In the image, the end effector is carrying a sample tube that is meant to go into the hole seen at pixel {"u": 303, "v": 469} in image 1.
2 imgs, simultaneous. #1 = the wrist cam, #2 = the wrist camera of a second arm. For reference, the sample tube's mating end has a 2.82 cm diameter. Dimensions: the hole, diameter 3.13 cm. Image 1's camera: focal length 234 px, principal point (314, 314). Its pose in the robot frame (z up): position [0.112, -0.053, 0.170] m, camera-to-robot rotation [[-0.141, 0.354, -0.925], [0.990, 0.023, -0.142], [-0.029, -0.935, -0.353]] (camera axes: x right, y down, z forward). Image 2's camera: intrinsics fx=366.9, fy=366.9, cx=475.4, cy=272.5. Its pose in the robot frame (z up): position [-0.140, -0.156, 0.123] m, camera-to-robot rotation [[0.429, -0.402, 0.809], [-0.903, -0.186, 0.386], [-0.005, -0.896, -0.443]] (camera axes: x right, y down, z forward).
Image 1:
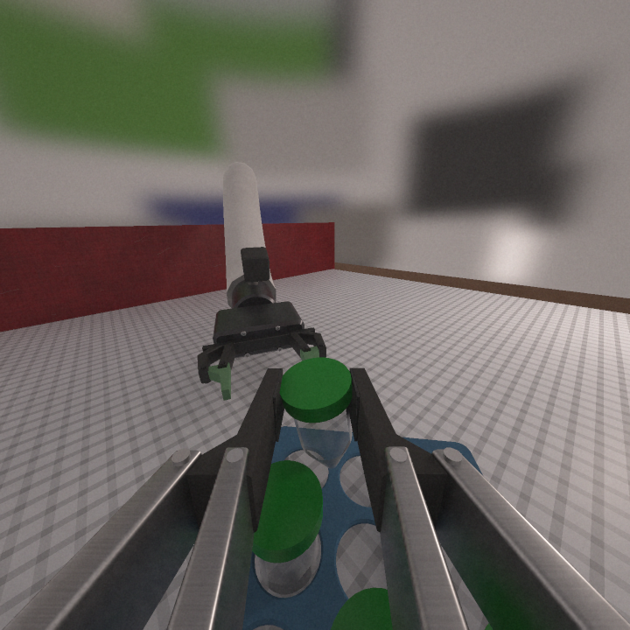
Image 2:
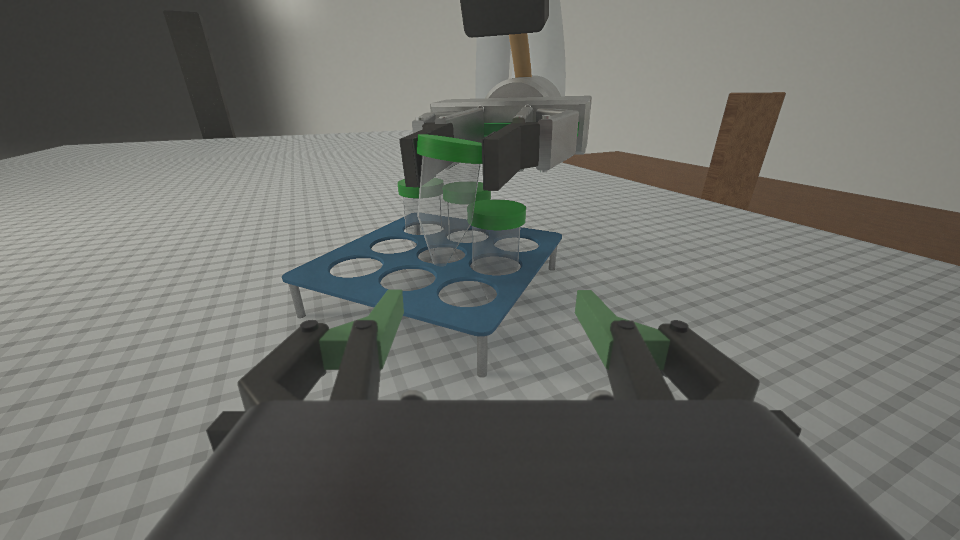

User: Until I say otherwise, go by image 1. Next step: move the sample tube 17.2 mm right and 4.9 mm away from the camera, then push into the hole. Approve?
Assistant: No. That move goes the wrong way. Tilt the sample tube's back end 7.4° right and 5.7° away from the camera, pivoting on its bottom. Shift the sample tube 17.2 mm left and 4.9 mm away from the camera. Then slide it straight in.
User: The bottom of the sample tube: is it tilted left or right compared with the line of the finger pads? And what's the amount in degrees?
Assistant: 8.5° right
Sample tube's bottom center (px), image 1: (331, 462)
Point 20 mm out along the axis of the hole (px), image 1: (301, 445)
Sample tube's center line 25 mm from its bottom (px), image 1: (325, 434)
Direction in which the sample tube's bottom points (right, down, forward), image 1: [0.15, 0.88, 0.44]
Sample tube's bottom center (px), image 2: (439, 263)
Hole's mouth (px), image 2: (467, 290)
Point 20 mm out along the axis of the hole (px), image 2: (467, 256)
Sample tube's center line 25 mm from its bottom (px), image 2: (444, 219)
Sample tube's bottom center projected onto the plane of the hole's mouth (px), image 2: (440, 282)
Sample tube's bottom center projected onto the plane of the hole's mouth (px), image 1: (331, 476)
